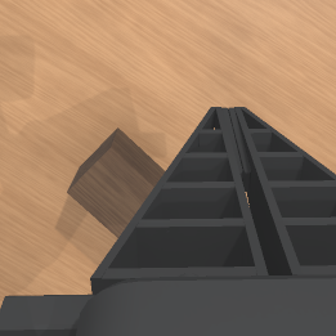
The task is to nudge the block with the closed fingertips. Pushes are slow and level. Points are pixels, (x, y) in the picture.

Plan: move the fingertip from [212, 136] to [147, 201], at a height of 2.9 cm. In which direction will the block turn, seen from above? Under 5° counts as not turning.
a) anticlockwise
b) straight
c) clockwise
c
